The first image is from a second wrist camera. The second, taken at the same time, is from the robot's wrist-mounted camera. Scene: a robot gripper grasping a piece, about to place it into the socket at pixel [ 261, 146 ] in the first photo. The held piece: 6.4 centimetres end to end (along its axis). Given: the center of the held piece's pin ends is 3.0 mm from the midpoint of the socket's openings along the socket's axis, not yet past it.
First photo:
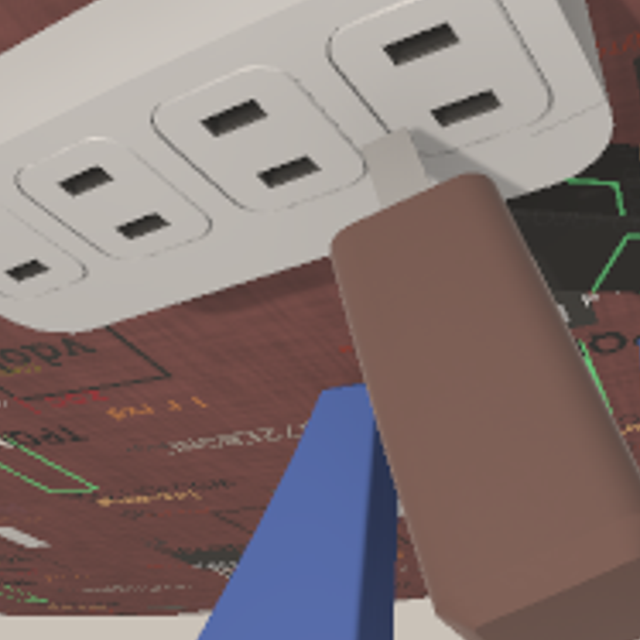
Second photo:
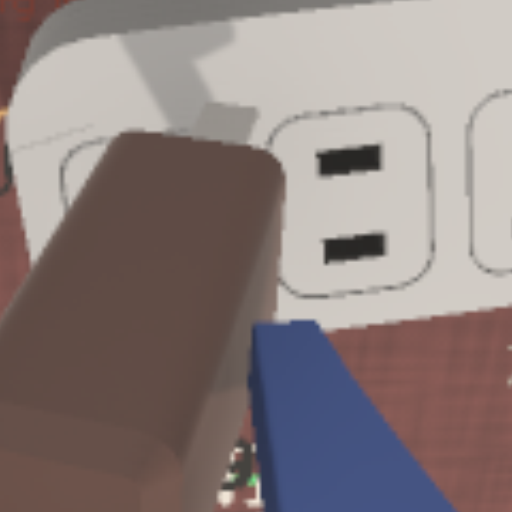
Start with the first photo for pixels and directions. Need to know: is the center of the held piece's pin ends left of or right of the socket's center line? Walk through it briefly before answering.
Leading end at x=401, y=172, socket at x=261, y=146
Gap along the axis ≈ 3.0 mm
Pushed straight in, it lands at x=401, y=155
Its miss has a component of 139.9 px right
Scale that way ≈ 7.56 px/mm
Offset = 139.9 / 7.56 = 18.5 mm
Answer: right

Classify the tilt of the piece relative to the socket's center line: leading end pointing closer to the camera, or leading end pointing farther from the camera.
farther

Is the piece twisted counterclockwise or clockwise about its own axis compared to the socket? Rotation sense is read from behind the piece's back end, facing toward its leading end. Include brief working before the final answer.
Across its leading end, its midline runs from x=379, y=182 to x=423, y=162
Matched to the socket, that would run from x=381, y=185 to x=422, y=160
So it's rolled about 9° clockwise
Answer: clockwise

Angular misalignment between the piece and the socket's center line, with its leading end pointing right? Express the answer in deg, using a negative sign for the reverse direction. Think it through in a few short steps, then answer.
Leading end at x=401, y=172
50 mm back along its center line: x=529, y=495
If it were straight, that would be at x=417, y=554
The difference has a component of 96.5 px right
At about 10.01 px/mm, that's 96.5 / 10.01 = 9.6 mm
Its back end leans asin(9.6 / 50) = 11° that way, so its leading end points left
Answer: -11

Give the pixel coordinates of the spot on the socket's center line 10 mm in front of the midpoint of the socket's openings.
x=256, y=208

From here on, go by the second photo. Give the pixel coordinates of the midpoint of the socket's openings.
x=352, y=205

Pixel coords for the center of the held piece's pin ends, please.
x=231, y=153

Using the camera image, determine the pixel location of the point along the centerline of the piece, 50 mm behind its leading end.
x=108, y=429

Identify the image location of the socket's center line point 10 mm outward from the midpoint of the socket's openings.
x=365, y=239

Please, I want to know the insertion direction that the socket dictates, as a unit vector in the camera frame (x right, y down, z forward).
[0.03, -0.42, 0.91]

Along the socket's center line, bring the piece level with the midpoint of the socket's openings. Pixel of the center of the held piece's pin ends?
x=229, y=144

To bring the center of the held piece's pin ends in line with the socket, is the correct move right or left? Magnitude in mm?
right, 13.1 mm

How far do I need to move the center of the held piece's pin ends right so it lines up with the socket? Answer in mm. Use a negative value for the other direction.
+13.1
